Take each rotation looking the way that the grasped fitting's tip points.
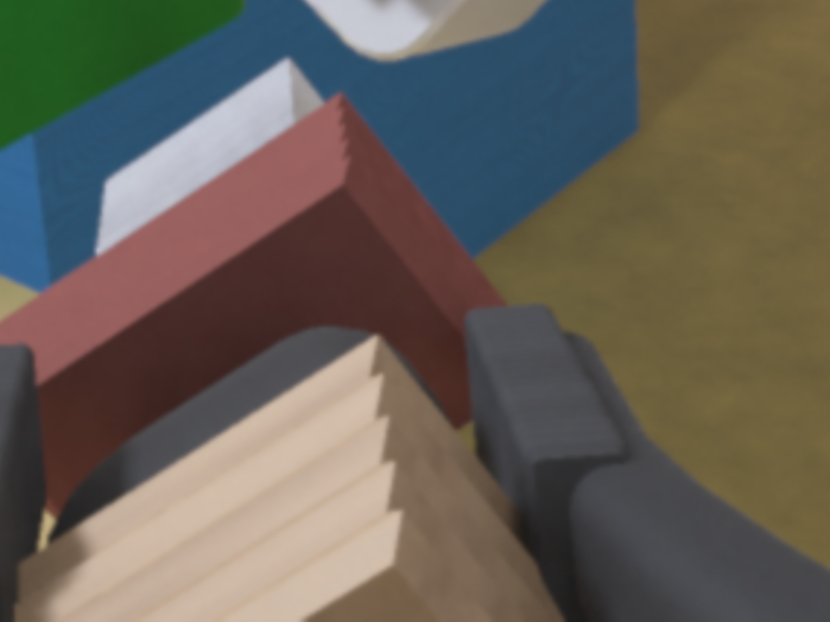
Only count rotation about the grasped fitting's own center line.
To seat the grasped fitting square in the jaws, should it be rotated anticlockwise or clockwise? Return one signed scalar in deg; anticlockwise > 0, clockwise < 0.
-31.9
